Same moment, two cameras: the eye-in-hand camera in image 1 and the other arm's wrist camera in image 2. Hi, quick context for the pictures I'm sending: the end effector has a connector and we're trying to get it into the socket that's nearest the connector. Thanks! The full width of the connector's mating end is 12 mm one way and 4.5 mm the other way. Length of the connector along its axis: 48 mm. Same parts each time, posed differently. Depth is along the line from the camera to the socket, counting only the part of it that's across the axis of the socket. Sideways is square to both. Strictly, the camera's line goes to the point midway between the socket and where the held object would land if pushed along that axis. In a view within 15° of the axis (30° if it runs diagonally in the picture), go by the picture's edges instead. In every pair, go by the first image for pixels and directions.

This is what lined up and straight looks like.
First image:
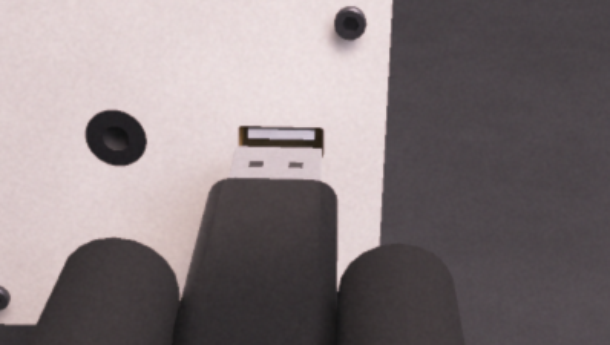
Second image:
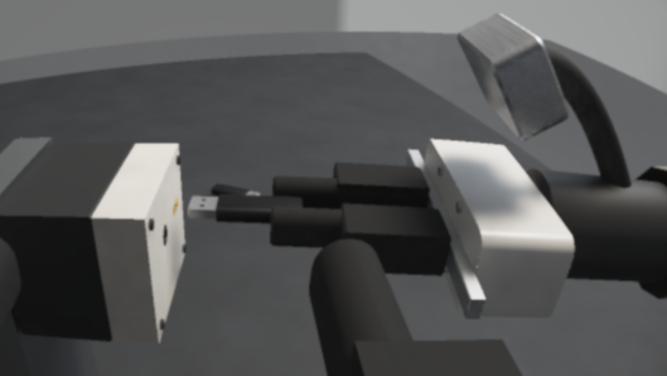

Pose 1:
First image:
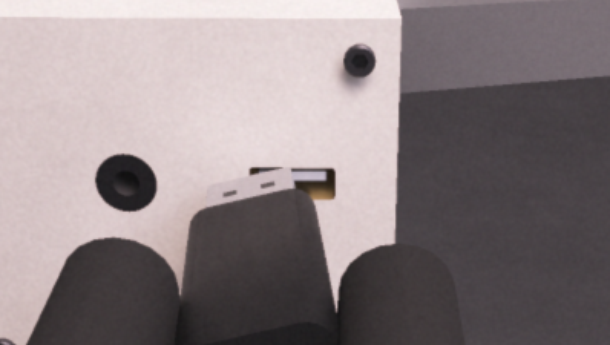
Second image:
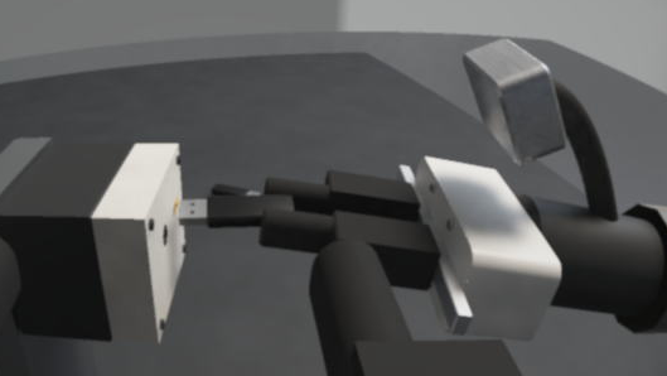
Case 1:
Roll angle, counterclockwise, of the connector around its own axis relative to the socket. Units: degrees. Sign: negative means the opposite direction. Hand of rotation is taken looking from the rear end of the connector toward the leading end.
11.8
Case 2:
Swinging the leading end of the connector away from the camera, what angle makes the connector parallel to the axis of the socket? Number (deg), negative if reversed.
-1.9
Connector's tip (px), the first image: x=252, y=190
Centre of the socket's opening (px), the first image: x=292, y=183
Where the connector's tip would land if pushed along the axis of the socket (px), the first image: x=254, y=183
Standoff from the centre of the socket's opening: 3 mm

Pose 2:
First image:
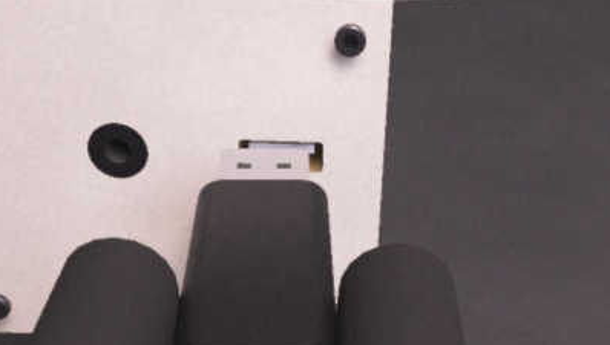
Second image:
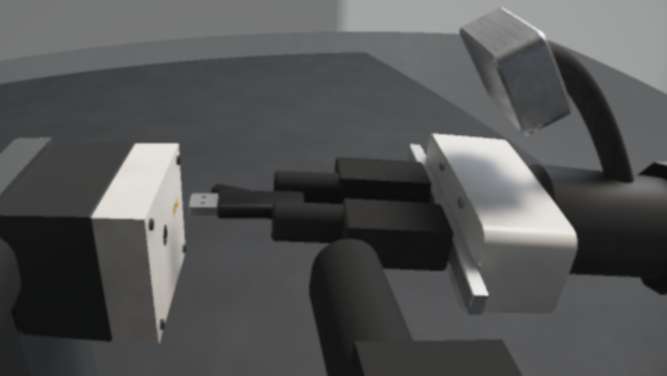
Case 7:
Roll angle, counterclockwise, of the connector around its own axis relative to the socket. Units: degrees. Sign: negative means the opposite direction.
0.5
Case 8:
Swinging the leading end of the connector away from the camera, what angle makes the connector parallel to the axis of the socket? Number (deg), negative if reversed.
-0.8
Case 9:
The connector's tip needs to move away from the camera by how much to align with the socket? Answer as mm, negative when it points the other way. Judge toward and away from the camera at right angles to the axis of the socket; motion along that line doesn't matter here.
2
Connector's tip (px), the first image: x=265, y=163
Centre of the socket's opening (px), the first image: x=281, y=156
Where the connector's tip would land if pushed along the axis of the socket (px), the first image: x=268, y=142
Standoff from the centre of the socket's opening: 7 mm

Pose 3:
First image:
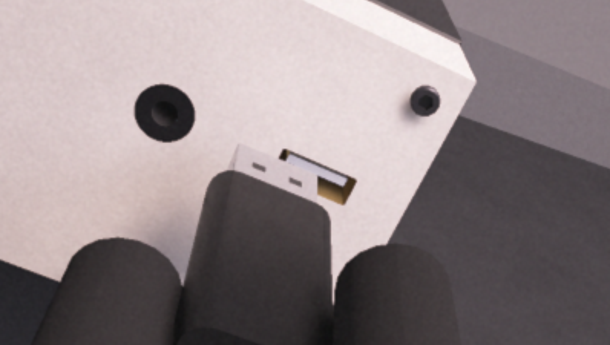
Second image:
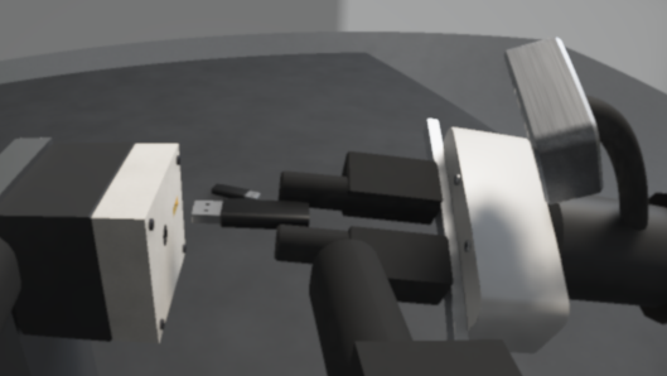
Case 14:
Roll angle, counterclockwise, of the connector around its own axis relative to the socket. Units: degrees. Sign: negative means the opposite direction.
0.6
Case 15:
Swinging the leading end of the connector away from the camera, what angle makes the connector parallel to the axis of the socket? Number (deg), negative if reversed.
0.5
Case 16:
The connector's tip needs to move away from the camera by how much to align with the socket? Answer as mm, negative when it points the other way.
4
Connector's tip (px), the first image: x=272, y=171
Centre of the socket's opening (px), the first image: x=314, y=177
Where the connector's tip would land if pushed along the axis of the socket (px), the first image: x=274, y=147
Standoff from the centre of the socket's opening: 9 mm

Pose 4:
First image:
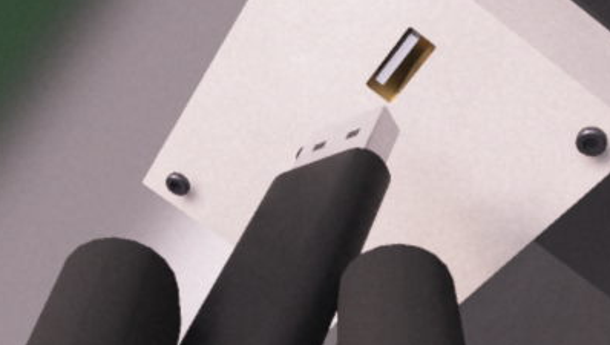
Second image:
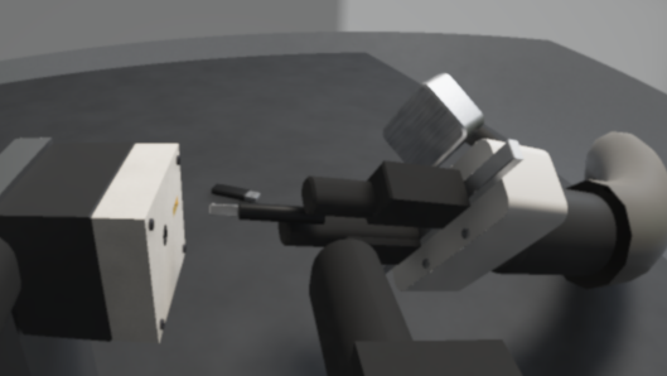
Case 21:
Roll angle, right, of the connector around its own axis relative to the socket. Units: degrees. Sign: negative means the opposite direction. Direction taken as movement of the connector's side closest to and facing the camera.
27.8
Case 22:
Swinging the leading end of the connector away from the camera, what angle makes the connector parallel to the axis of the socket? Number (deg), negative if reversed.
-1.5
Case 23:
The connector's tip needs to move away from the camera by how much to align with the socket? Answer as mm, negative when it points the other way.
-2
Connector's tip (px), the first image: x=355, y=131
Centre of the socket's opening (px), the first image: x=399, y=66
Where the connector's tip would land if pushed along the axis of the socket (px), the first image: x=389, y=75
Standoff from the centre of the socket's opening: 16 mm
